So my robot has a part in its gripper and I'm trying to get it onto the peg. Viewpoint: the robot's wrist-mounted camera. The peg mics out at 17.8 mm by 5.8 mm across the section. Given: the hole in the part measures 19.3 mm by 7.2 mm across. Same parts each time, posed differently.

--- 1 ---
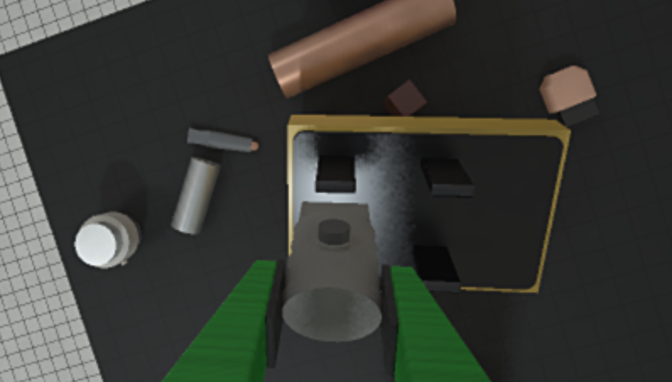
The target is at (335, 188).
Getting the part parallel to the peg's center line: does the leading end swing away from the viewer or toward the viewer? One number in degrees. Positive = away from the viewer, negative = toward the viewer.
0
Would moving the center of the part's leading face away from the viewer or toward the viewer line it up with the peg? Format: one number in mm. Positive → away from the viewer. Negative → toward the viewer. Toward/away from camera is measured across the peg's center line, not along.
0.0
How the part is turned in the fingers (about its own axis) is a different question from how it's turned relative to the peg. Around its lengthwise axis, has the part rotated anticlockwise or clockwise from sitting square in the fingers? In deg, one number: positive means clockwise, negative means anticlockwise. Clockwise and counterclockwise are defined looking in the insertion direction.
0
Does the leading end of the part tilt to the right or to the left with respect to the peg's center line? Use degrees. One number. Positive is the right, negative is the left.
0

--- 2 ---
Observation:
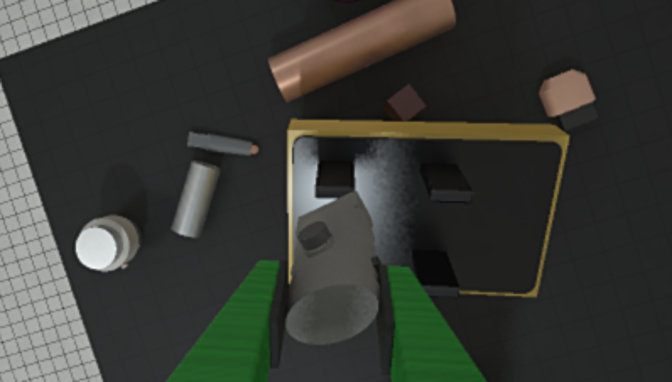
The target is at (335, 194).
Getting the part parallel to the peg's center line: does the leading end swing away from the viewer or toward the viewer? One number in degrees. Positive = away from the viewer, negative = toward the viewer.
0
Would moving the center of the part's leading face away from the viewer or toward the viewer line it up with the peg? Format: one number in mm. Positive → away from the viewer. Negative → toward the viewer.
2.7
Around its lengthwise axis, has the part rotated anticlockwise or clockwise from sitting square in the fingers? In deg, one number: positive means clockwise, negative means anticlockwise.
-29
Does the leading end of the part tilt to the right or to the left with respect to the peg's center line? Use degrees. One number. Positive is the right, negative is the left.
0

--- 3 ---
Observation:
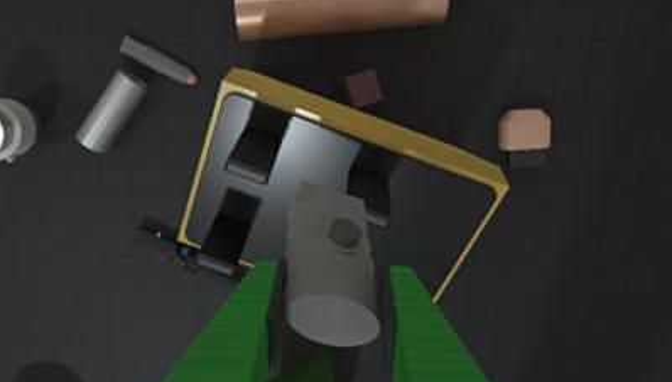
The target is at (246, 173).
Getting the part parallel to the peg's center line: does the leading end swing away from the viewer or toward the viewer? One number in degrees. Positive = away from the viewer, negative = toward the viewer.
0
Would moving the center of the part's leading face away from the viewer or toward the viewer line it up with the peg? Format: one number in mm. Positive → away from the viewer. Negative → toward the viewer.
-0.8
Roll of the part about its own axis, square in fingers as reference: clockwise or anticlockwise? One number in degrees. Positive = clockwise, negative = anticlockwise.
20
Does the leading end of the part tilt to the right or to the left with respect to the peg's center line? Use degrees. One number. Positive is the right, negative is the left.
-6
